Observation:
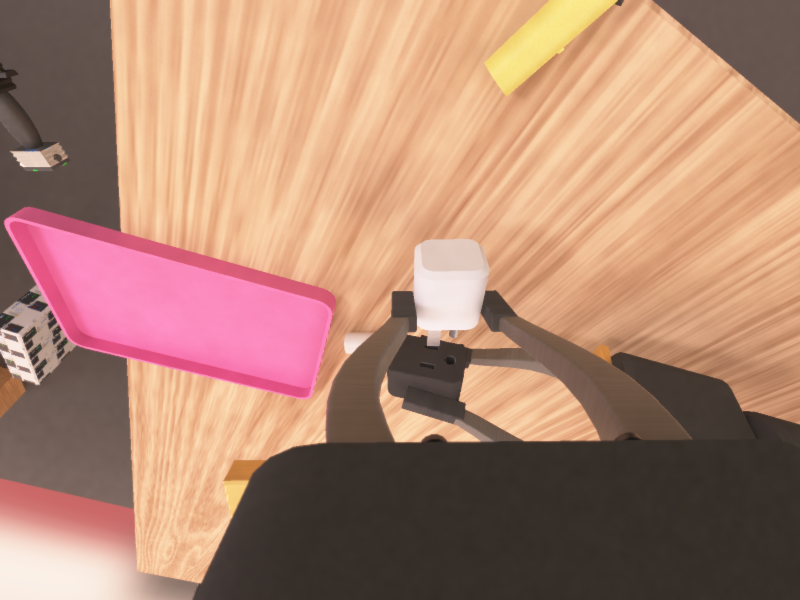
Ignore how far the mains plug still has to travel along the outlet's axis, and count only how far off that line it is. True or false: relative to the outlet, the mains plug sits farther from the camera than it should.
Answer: True
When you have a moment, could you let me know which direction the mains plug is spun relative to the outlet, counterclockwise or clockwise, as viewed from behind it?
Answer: Counterclockwise
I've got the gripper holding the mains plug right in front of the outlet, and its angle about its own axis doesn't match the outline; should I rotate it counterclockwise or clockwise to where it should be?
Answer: Rotate it 14° clockwise.
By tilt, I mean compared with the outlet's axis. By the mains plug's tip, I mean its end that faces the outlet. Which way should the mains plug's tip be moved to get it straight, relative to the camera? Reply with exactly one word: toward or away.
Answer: toward
